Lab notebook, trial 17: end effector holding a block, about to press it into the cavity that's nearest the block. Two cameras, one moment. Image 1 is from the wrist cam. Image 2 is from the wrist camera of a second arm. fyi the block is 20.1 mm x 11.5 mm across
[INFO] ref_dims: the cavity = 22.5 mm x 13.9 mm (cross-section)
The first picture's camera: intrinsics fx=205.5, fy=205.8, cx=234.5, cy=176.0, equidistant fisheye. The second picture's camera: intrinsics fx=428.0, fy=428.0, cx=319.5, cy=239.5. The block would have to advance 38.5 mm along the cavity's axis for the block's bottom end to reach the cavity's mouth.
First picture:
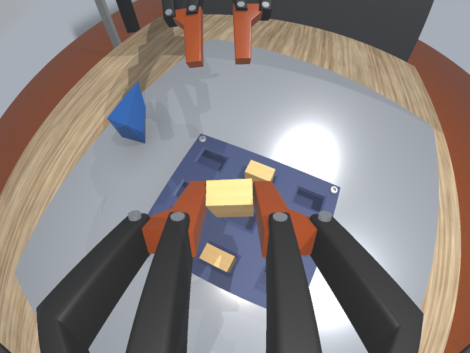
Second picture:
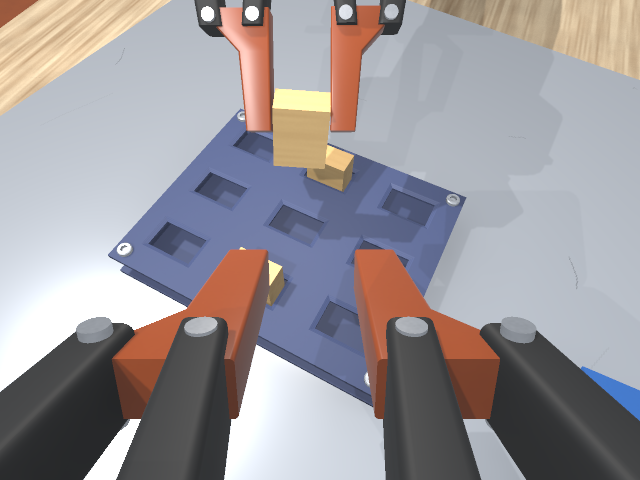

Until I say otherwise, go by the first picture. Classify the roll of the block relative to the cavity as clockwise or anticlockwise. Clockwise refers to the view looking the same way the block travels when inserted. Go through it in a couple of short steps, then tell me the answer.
Across its bottom, its midline runs from (216, 207) to (253, 206)
Matched to the cavity, that would run from (218, 199) to (251, 214)
So it's rolled about 26° anticlockwise
Answer: anticlockwise
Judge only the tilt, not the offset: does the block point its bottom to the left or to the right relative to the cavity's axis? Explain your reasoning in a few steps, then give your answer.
Bottom at (235, 206)
20 mm back along its center line: (230, 196)
If it were straight, that would be at (232, 192)
The difference has a component of 2.6 px to the left
At about 2.18 px/mm, that's 2.6 / 2.18 = 1.2 mm
Its top leans asin(1.2 / 20) = 3° that way, so its bottom points to the right
Answer: right
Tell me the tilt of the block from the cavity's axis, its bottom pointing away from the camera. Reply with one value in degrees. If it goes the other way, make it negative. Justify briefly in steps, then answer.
Bottom at (235, 206)
20 mm back along its center line: (230, 196)
If it were straight, that would be at (232, 192)
The difference has a component of 3.7 px nearer to the camera
At about 2.02 px/mm, that's 3.7 / 2.02 = 1.8 mm
Its top leans asin(1.8 / 20) = 5° that way, so its bottom points further from the camera
Answer: +5
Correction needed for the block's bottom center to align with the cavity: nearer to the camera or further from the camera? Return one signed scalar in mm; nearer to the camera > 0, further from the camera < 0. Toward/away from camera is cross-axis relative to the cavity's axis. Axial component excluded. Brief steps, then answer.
The first picture: bottom at (235, 206), cavity at (240, 216)
The second picture: bottom at (299, 157), cavity at (296, 222)
Let g be the gap along the axis, d the offset away from the first picture's camera, and s the offset to the right in the first picture
s ≈ -2.9 mm
In the first picture it looks 5.5 mm out along the axis: 0.28 g + 0.96 d + 0.03 s = 5.5
In the second picture it looks 26.0 mm out along the axis: 0.56 g - 0.83 d + 0.01 s = 26.0
Solving: g = 38.5 mm, d = -5.4 mm
Answer: -5.4
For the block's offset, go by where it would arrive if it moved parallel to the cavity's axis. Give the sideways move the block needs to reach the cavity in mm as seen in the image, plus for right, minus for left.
+2.9 mm
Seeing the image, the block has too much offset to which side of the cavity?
The left
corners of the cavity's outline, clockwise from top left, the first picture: (231, 202), (258, 214), (250, 231), (222, 218)
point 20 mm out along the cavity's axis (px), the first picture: (239, 207)
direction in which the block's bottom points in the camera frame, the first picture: [0.10, 0.37, 0.92]
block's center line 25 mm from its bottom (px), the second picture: (302, 104)
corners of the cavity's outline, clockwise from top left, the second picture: (283, 202), (324, 221), (310, 243), (268, 223)
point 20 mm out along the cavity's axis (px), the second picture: (294, 196)
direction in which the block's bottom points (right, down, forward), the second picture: [-0.07, 0.60, 0.80]
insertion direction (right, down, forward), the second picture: [-0.02, 0.52, 0.85]
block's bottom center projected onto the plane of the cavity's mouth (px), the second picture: (301, 212)
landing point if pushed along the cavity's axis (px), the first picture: (237, 224)
